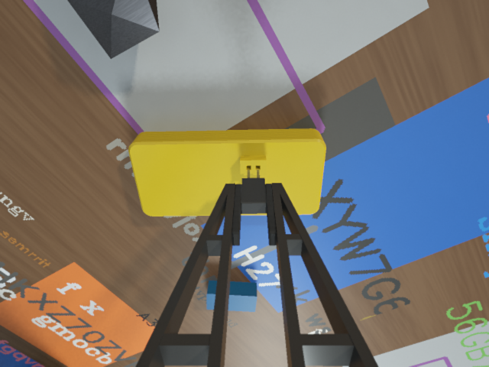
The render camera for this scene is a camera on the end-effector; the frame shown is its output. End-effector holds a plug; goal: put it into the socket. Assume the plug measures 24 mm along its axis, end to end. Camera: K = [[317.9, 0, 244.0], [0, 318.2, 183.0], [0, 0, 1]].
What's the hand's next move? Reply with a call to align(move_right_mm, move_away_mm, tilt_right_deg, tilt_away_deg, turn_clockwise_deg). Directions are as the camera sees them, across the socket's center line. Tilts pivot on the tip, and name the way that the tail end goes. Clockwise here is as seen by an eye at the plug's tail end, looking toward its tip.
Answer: align(0.0, 0.0, 0, 0, 0)

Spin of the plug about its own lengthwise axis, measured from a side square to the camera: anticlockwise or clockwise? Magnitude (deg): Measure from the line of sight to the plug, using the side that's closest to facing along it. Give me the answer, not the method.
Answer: 0°

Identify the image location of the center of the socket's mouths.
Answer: [253, 167]

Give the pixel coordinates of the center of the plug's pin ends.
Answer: [253, 170]

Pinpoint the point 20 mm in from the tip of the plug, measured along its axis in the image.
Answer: [253, 201]

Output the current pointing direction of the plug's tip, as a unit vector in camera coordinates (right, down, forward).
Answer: [0.02, -0.52, 0.85]

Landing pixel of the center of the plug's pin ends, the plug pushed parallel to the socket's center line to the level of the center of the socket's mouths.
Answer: [253, 167]

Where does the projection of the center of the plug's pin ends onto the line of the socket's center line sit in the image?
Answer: [253, 170]
